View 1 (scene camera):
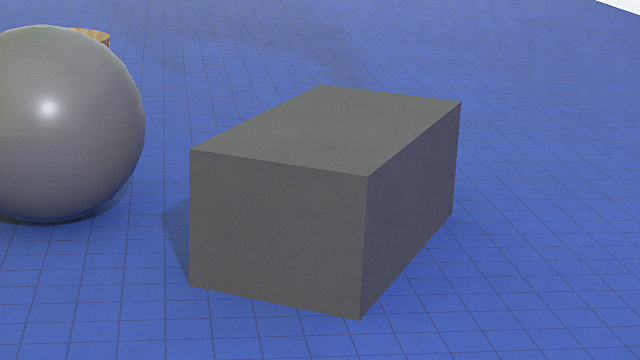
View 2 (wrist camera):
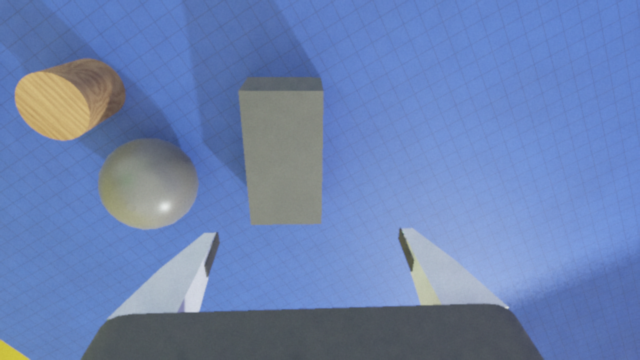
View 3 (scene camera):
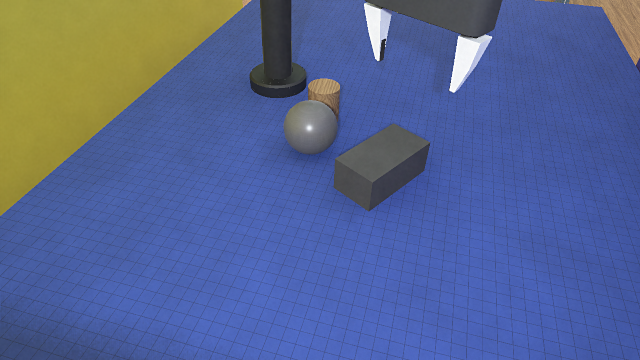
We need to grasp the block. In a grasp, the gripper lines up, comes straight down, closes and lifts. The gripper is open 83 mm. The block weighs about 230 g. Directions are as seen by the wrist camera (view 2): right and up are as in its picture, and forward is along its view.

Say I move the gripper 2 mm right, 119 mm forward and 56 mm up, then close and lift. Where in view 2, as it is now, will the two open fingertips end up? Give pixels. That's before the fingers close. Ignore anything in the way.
[264, 142] and [368, 141]

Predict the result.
A finger hits the block on the way in.
